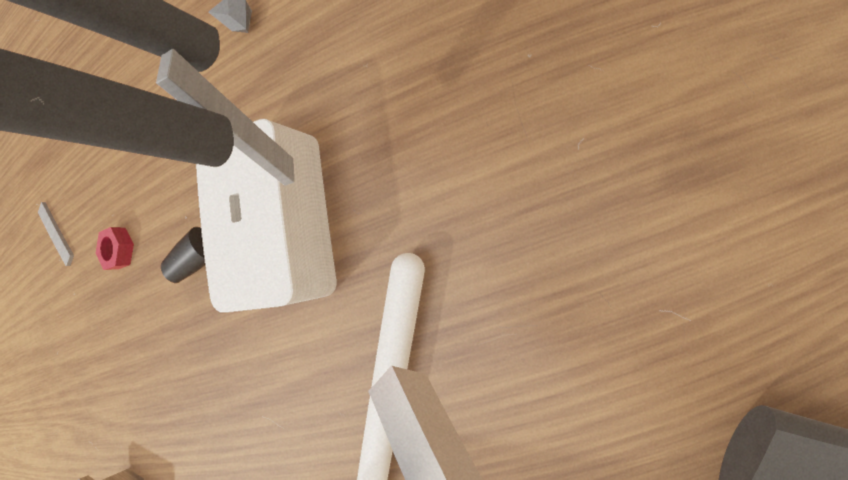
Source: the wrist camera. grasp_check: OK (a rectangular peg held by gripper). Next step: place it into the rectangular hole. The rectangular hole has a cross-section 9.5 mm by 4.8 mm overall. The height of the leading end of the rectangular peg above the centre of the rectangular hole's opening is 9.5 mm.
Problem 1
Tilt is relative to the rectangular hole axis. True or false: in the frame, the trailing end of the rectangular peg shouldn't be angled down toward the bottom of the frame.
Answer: False

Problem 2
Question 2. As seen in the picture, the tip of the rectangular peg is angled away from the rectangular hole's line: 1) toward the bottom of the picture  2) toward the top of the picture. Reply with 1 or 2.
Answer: 1

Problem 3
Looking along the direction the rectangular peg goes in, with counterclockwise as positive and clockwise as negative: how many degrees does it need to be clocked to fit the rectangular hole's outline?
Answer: -7.0°

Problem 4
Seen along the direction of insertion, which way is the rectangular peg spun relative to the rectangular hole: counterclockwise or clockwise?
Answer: It's spun counterclockwise.

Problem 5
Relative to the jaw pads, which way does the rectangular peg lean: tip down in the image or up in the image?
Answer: down

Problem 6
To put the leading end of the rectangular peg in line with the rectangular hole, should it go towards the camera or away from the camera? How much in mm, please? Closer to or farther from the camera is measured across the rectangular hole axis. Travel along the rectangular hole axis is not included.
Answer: 26 mm away

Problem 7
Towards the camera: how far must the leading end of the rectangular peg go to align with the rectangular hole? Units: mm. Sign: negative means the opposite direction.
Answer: -26

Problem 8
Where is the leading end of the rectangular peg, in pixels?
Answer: (289, 171)

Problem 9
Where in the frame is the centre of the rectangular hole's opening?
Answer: (235, 207)

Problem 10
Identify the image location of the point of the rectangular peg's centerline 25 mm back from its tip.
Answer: (237, 128)

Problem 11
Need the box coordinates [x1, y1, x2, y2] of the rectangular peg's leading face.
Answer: [283, 157, 295, 186]

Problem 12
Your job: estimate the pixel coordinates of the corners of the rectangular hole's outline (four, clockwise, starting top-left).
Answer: (228, 195), (239, 192), (242, 220), (231, 223)

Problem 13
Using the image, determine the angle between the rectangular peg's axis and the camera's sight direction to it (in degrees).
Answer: 42.4

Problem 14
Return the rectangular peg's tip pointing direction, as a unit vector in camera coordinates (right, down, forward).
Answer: [0.28, 0.31, 0.91]

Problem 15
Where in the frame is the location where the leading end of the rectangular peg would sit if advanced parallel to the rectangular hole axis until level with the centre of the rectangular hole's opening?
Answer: (306, 175)
